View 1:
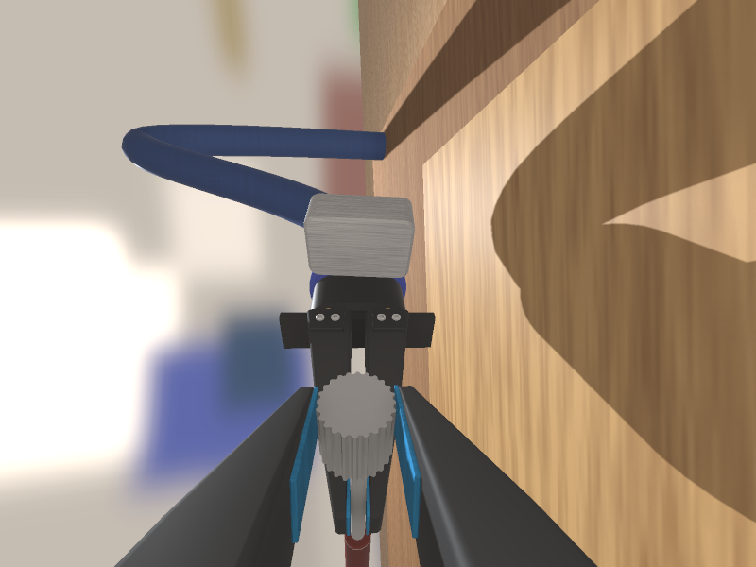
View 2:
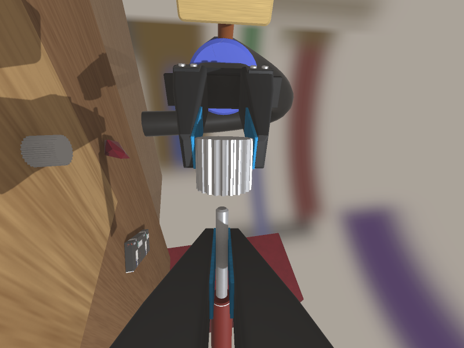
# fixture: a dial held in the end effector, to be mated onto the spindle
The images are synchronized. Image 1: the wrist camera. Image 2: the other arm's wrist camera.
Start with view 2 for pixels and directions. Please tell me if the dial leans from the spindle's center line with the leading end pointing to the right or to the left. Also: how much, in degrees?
0.0 degrees

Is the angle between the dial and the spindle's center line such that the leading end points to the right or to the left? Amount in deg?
0.0 degrees

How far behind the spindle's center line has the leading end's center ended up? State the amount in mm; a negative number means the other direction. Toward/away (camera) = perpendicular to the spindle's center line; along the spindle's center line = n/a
-1.3

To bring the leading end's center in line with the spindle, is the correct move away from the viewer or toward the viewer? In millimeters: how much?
away, 1.3 mm

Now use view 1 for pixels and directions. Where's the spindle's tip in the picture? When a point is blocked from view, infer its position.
(358, 467)

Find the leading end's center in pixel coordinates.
(356, 445)

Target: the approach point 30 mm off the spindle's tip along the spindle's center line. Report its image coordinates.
(359, 405)

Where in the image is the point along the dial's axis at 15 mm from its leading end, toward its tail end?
(356, 413)

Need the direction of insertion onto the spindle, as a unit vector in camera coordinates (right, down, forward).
[-0.04, 0.86, 0.52]

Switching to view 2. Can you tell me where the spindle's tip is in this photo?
(222, 208)

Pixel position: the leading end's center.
(224, 186)

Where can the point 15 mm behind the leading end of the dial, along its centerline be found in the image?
(224, 150)

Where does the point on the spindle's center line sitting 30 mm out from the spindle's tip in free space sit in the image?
(222, 137)

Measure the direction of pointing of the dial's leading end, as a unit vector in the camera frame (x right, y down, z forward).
[-0.02, 0.97, 0.24]

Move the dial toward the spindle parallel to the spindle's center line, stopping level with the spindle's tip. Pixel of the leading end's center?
(223, 209)

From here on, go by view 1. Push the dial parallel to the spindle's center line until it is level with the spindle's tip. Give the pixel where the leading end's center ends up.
(356, 463)
